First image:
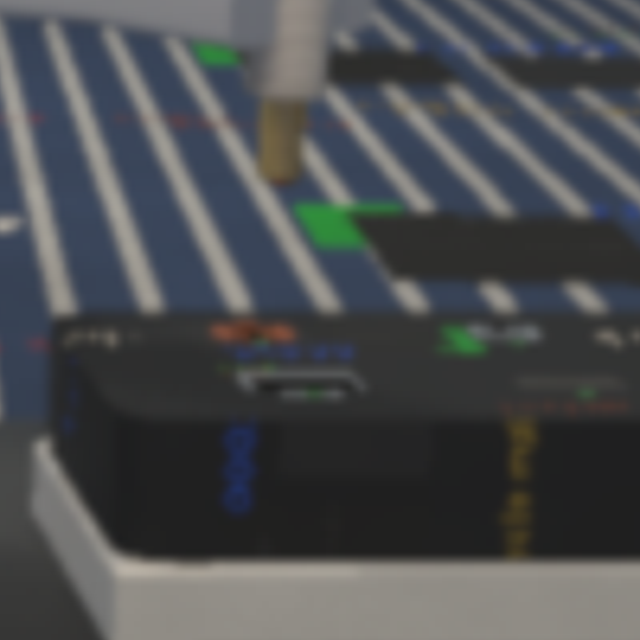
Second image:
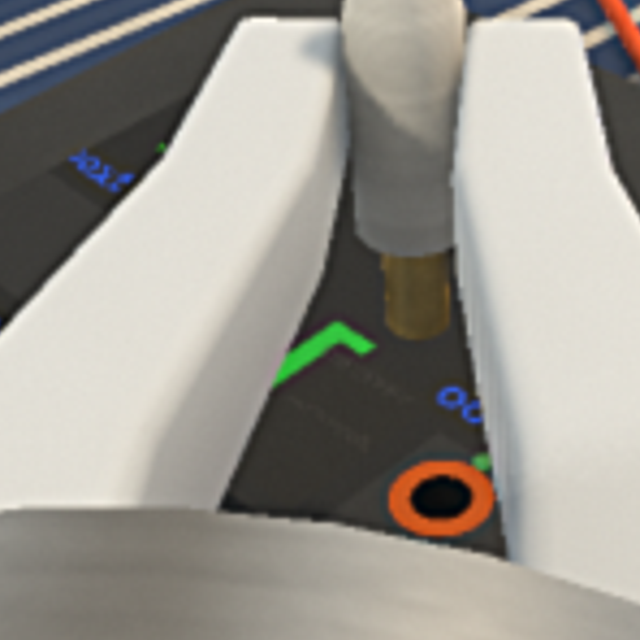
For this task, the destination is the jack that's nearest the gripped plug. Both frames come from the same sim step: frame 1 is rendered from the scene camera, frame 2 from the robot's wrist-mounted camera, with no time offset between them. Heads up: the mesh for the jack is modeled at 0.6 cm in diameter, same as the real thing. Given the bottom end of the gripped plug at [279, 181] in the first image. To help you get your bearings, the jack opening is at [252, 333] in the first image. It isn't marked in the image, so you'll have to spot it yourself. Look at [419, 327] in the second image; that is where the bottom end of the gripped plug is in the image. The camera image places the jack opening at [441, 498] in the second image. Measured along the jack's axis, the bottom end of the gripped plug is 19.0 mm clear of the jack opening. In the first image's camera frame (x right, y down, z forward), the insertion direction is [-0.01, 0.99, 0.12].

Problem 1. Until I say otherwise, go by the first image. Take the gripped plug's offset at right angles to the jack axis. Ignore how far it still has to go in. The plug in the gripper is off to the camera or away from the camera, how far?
To the camera, 1 mm.
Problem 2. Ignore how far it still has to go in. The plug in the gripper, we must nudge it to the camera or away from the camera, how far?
Away from the camera, 1 mm.
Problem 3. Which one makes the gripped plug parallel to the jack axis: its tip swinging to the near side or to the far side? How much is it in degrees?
3° to the near side
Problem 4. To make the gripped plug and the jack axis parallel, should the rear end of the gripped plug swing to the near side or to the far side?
Far side
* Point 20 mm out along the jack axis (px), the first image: [256, 171]
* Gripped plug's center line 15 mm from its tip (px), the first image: [286, 59]
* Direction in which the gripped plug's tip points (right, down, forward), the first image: [-0.03, 0.98, 0.17]
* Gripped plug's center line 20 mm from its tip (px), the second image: [408, 131]
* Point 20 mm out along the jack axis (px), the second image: [427, 338]
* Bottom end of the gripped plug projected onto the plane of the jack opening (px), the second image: [432, 478]
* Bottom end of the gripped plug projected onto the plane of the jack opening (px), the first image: [274, 335]
